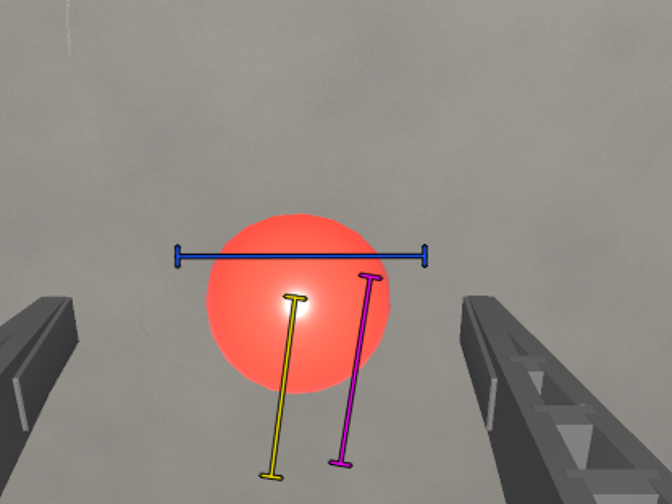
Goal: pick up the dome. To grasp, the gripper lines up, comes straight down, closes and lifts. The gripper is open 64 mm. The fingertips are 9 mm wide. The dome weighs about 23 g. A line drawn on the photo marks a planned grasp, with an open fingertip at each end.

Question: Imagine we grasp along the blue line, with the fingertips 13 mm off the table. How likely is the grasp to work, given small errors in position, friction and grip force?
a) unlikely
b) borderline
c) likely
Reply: a
